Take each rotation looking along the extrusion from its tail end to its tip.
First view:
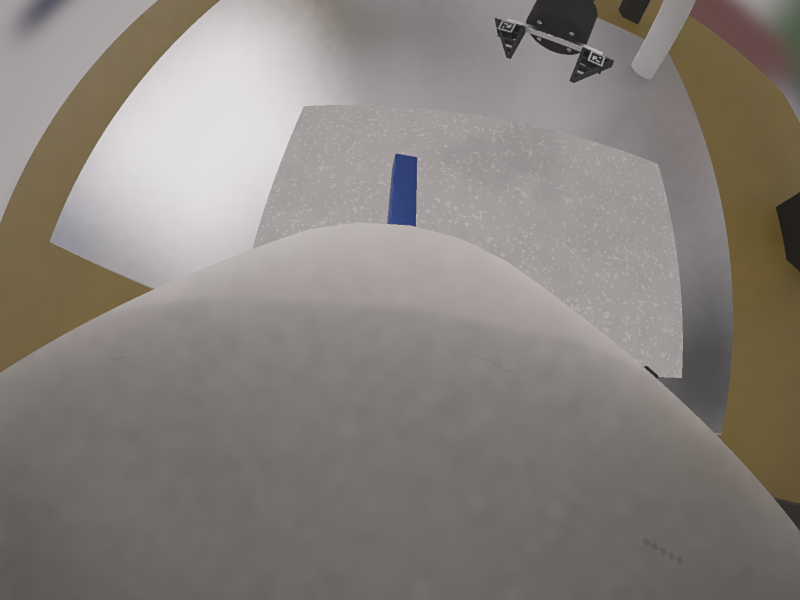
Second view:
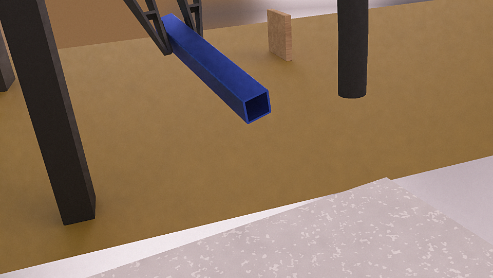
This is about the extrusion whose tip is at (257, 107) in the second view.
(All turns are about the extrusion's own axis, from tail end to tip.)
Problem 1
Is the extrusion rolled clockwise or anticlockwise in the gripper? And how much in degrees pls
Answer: 13° clockwise
